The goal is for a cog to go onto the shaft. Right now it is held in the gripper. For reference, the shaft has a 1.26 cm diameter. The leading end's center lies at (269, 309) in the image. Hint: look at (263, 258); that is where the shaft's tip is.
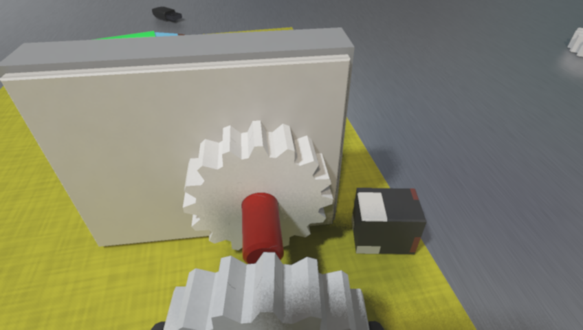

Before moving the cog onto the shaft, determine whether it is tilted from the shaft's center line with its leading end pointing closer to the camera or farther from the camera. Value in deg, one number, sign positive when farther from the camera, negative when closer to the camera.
0
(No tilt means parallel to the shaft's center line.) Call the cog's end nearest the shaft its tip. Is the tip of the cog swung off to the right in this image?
Yes.
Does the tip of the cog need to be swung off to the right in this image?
No.
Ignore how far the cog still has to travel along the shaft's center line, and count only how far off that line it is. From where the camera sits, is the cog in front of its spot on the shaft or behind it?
behind
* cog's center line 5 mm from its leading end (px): (268, 327)
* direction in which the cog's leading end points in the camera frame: [-0.01, -0.64, 0.77]
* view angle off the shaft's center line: 55 deg
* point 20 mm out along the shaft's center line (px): (268, 324)
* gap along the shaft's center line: 15 mm
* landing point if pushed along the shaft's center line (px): (265, 264)
